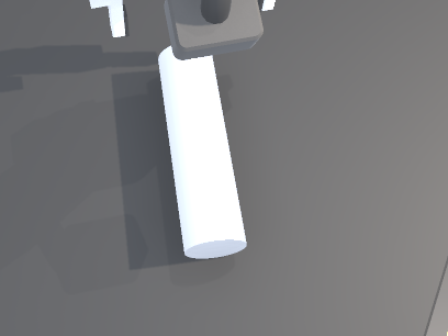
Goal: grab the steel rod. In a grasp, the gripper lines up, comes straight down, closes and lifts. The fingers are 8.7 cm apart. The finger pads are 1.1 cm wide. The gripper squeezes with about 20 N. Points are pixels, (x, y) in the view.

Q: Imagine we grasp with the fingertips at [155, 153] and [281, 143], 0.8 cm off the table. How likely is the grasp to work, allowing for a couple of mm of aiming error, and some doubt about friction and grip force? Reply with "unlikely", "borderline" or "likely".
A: likely
